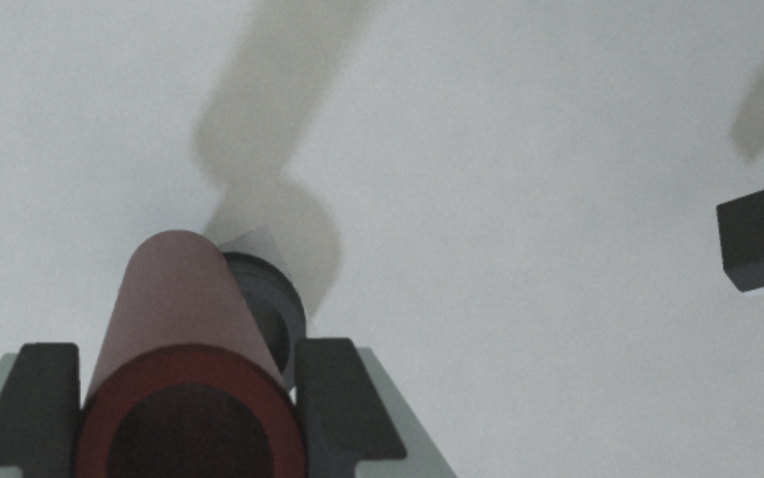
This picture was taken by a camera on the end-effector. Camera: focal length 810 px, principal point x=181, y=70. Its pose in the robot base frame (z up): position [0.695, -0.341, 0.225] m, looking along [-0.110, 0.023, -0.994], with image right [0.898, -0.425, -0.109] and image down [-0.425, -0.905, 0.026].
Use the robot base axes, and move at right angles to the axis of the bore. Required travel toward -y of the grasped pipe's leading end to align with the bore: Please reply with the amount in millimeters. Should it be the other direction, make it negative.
+21
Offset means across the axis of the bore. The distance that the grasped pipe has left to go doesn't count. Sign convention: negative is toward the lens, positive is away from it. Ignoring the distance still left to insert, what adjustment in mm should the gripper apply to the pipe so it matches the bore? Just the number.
18
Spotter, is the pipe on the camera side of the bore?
Yes
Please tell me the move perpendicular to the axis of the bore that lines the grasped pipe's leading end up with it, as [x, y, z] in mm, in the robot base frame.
[6.0, -21.4, -0.7]
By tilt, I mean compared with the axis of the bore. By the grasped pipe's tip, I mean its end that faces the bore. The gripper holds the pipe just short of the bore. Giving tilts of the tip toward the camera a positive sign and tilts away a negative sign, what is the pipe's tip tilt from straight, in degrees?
-3°
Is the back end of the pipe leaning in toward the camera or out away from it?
toward
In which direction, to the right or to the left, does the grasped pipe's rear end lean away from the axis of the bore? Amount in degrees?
Right, 1°
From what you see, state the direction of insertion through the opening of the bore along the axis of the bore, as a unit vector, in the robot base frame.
[-0.12, 0.00, -0.99]
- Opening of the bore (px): x=234, y=345
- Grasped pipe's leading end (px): x=177, y=283
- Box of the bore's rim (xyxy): [178, 289, 290, 401]
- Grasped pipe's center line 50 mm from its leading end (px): x=180, y=330
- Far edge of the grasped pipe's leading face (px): x=183, y=338
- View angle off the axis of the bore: 18°
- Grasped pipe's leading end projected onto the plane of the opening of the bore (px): x=177, y=279
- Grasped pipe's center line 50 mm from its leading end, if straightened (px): x=175, y=346
